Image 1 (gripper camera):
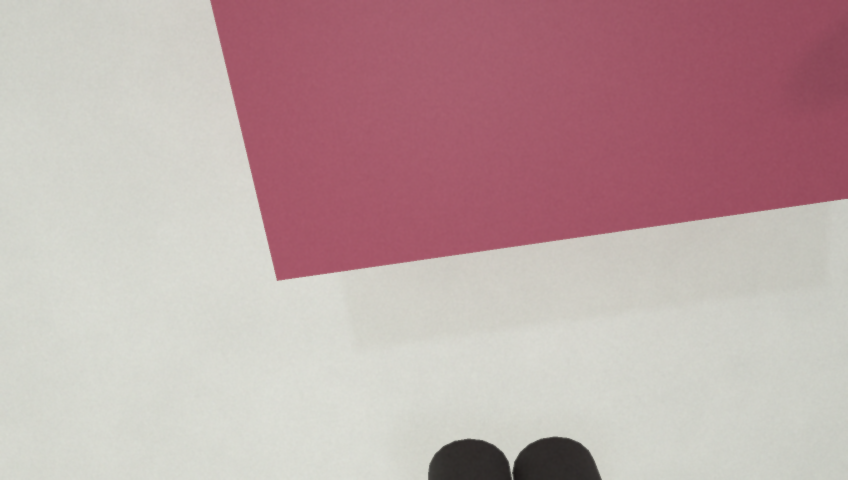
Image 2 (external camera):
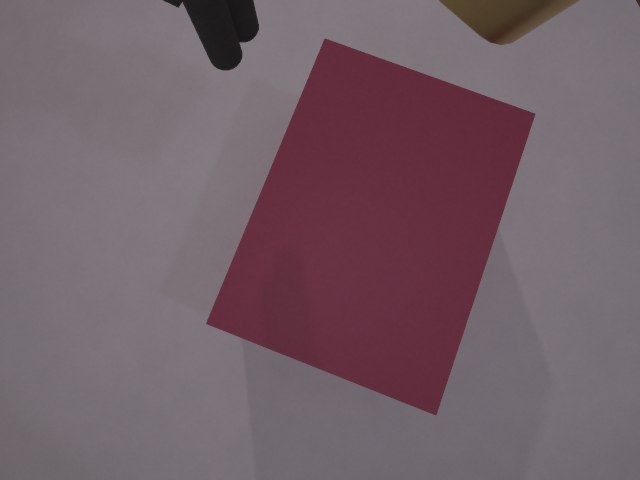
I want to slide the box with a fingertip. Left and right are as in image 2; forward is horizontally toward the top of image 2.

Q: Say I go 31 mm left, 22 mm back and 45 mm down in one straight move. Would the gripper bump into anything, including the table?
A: No
